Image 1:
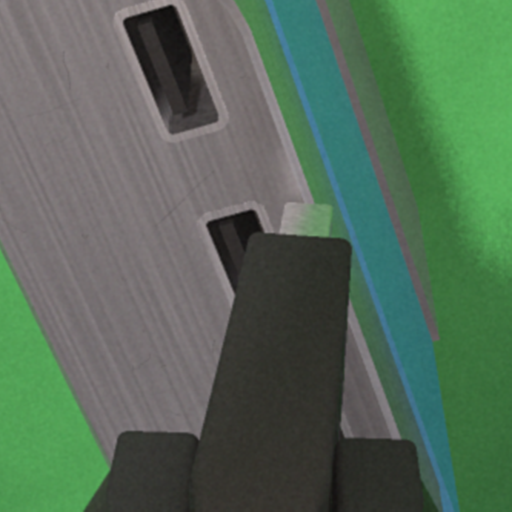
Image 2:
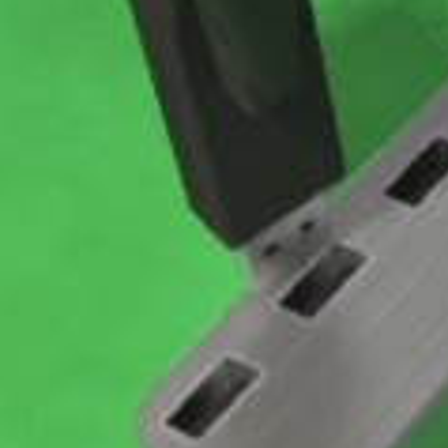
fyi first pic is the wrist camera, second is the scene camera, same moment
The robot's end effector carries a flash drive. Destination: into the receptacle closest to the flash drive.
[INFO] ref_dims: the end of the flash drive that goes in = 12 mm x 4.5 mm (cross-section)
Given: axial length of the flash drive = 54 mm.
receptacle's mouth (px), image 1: (250, 266)
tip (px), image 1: (306, 260)
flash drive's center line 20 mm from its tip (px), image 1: (289, 367)
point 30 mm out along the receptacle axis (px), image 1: (248, 488)
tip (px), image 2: (285, 256)
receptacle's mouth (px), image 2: (323, 280)
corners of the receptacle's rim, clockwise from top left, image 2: (335, 242), (370, 257), (310, 320), (275, 305)
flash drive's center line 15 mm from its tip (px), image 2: (264, 176)
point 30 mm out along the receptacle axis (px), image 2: (301, 79)
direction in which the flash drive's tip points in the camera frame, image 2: [0.07, 0.44, 0.90]
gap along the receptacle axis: 1.2 mm
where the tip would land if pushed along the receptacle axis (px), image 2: (286, 263)
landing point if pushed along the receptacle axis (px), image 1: (305, 252)

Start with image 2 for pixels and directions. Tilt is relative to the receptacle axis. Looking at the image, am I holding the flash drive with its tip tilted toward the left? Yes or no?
No

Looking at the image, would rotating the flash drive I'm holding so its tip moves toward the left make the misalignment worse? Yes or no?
No

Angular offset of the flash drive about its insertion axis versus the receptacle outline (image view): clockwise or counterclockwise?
clockwise

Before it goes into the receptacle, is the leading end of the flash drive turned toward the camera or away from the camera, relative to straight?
away

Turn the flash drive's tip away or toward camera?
toward

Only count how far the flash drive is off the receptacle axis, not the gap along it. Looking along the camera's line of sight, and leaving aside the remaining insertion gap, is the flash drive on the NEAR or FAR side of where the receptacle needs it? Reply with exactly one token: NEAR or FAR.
FAR

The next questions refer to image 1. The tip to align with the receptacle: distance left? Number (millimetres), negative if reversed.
5.3

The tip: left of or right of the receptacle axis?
right

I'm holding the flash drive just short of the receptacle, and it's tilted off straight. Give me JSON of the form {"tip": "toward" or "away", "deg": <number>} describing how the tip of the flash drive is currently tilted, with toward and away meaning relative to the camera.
{"tip": "away", "deg": 9}
